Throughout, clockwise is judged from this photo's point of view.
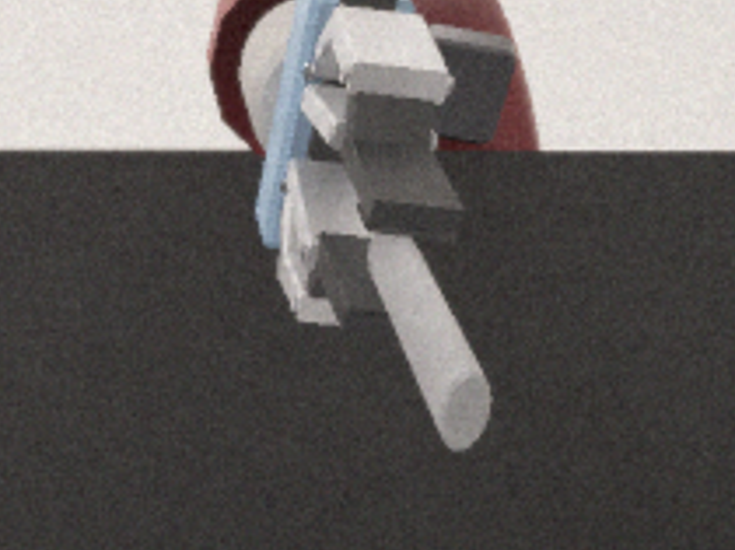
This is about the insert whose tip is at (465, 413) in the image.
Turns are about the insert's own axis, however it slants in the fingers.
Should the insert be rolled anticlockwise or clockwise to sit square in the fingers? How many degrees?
Clockwise, 8°

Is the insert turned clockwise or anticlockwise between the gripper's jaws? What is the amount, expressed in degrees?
Anticlockwise, 8°
